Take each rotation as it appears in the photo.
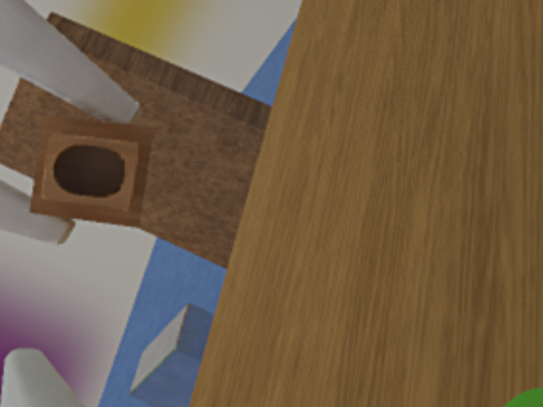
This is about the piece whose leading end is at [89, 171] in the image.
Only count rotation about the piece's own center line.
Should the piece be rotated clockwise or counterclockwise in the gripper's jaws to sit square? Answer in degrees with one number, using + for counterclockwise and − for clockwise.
-22

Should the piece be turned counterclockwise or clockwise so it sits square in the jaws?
Clockwise

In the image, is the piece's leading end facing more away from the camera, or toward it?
Toward
